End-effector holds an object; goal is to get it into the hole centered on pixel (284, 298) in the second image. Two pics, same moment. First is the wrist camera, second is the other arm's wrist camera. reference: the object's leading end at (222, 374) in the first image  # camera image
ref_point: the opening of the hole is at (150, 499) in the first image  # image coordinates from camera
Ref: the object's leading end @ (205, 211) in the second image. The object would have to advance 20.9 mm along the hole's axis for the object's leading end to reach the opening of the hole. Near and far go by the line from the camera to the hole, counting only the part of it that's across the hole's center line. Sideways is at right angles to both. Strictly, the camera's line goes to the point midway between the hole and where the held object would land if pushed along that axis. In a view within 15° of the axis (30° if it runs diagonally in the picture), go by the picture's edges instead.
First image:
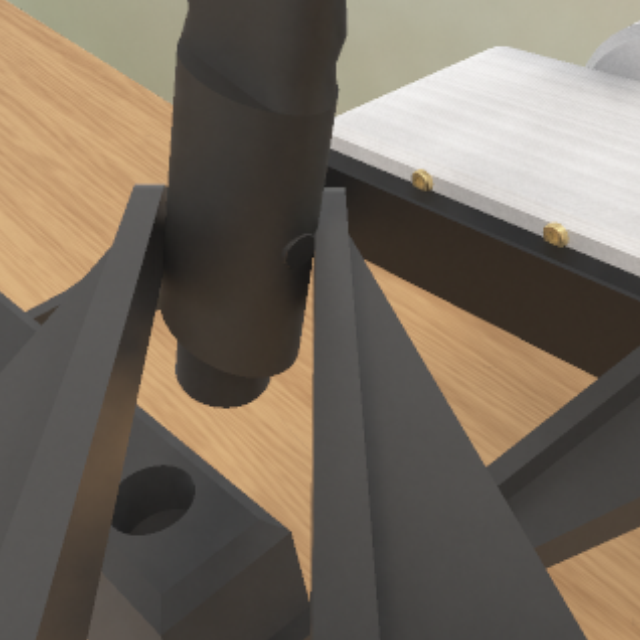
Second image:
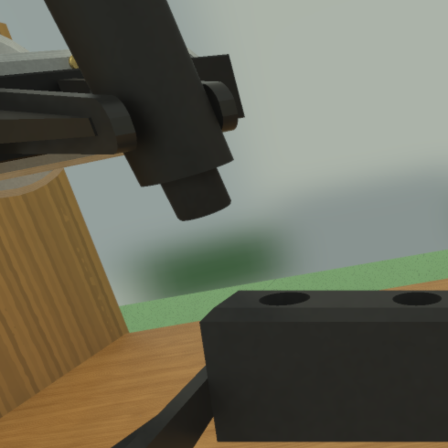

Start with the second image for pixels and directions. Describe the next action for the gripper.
Tilt the object's tail end 17° right and 6° away from the camera, pivoting on its tip. Shift the object 14.0 mm right and 3.8 mm away from the camera. Then push it straight in.
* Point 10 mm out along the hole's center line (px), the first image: (130, 440)
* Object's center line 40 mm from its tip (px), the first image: (256, 67)
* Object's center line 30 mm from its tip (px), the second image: (130, 50)
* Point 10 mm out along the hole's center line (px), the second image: (280, 255)
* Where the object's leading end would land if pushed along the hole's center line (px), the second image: (218, 309)
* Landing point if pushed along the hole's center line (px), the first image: (259, 506)
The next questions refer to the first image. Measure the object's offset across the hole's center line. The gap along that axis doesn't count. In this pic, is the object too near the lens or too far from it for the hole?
Too near
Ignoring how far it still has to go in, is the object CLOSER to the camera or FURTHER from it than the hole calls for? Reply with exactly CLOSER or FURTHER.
CLOSER
